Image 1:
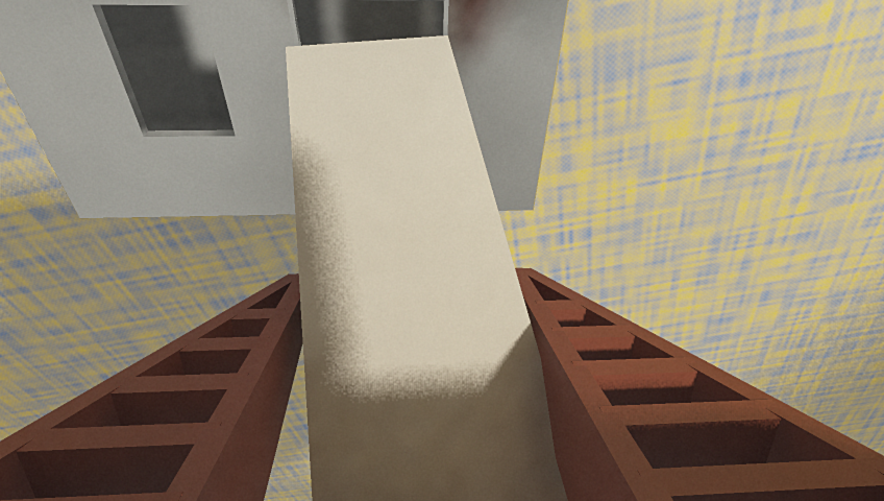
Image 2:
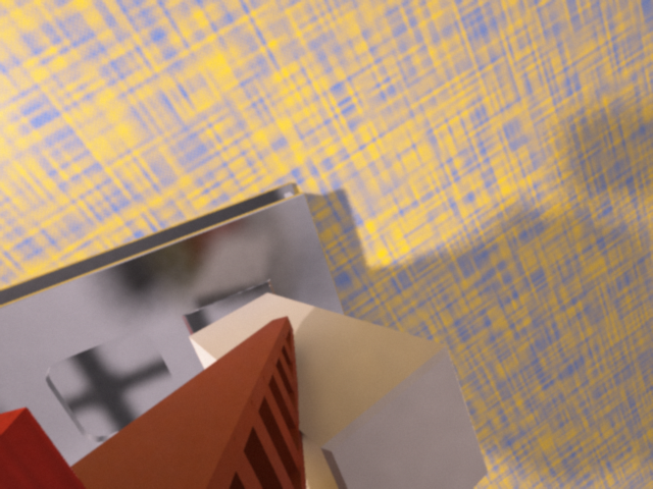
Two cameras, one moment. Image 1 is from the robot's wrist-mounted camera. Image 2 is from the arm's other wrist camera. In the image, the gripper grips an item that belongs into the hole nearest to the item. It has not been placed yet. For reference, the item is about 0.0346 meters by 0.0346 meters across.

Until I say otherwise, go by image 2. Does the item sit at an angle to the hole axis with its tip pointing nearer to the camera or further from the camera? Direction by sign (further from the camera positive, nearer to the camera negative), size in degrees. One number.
12

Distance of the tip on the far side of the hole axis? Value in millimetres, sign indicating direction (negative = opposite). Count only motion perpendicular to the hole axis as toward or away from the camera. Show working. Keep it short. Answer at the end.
Image 2: tip at [246, 350], hole at [243, 335]
Image 1: tip at [372, 98], hole at [373, 75]
Let g be the gap along the axis, d the offset away from image 2's camera, and s the offset to the right in image 2
s ≈ 0.0 mm
In image 2 it looks 6.3 mm out along the axis: 0.48 g + 0.88 d = 6.3
In image 1 it looks 0.2 mm across the axis (right is positive): -1.0 d - 0.02 s = 0.2
Solving: g = 13.5 mm, d = -0.2 mm
=> -0.2

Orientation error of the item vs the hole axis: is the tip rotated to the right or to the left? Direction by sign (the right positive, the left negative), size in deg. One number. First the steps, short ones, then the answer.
Tip at [246, 350]
50 mm back along its center line: [306, 389]
If it were straight, that would be at [264, 437]
The difference has a component of 50.5 px to the right
At about 3.43 px/mm, that's 50.5 / 3.43 = 14.7 mm
Its tail end leans asin(14.7 / 50) = 17° that way, so its tip points to the left
=> -17

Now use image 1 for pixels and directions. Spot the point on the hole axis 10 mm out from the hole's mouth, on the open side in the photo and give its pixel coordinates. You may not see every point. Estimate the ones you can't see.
[371, 92]

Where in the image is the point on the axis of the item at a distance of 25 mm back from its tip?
[385, 179]

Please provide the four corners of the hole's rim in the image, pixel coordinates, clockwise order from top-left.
[291, 1], [444, 1], [441, 137], [312, 138]

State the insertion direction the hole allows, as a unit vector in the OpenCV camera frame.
[-0.06, -0.66, 0.75]

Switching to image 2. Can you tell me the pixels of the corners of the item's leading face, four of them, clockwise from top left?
[192, 337], [265, 296], [293, 362], [226, 407]

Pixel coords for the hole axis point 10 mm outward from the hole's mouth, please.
[245, 346]

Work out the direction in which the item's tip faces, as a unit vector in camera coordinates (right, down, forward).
[-0.52, -0.02, 0.85]

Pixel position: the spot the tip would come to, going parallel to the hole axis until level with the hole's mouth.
[242, 334]

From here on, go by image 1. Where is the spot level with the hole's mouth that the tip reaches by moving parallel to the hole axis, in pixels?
[374, 75]

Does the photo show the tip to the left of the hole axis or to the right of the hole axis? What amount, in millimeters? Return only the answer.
0.2 mm right
